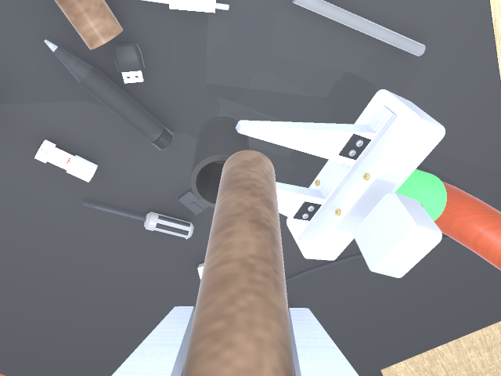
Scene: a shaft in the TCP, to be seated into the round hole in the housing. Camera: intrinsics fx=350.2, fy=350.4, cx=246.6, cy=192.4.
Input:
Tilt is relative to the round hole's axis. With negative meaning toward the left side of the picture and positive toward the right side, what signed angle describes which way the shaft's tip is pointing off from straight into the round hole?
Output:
+4°
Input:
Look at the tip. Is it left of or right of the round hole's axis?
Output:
right
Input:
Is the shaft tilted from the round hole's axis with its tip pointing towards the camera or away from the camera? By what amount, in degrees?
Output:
4° away
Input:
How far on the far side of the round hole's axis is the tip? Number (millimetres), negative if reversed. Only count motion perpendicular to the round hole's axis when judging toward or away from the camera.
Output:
-5.6
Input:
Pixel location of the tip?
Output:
(248, 174)
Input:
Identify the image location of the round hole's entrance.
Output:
(222, 183)
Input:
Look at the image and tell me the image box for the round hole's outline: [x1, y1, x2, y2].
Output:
[195, 160, 248, 204]
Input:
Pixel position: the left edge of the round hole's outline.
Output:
(195, 184)
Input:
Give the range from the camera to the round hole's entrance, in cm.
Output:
17.9 cm
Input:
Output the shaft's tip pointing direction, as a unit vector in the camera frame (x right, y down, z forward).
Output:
[0.02, -0.50, 0.87]
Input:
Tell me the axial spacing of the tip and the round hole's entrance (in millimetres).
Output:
1.5
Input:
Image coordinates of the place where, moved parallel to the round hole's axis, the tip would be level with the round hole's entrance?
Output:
(248, 172)
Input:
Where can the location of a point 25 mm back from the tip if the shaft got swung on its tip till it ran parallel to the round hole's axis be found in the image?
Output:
(251, 203)
